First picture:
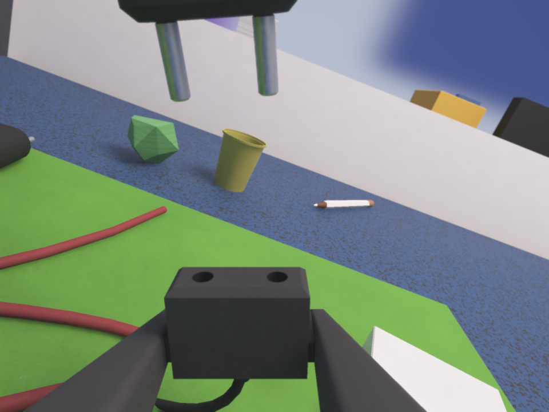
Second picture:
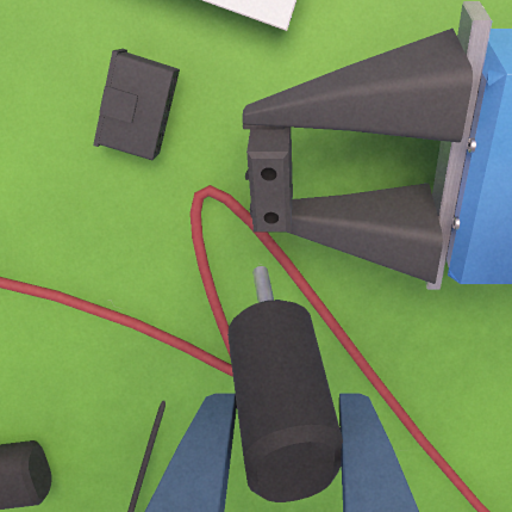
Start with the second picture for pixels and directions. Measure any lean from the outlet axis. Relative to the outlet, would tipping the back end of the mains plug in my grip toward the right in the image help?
No
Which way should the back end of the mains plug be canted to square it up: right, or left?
It should be canted left.
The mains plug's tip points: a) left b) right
a
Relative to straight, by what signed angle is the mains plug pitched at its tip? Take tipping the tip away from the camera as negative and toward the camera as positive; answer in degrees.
+2°
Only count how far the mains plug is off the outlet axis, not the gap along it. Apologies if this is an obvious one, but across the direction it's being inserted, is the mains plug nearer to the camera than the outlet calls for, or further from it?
further
